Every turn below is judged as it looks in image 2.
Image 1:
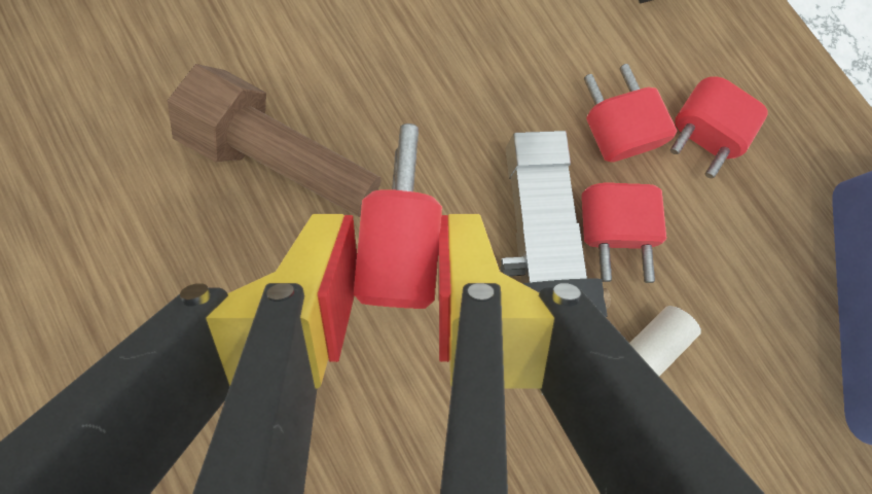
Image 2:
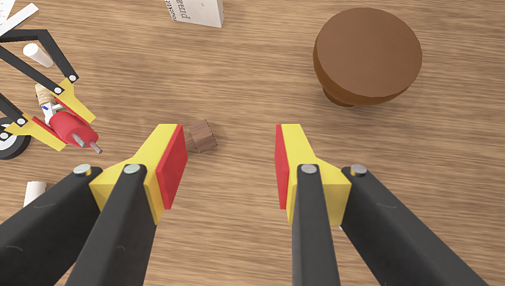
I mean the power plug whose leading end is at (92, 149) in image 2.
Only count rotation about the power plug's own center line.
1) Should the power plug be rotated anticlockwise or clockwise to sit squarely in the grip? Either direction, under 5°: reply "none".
Clockwise
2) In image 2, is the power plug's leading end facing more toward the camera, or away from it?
Toward
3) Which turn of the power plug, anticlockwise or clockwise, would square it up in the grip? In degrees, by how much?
Clockwise, 8°
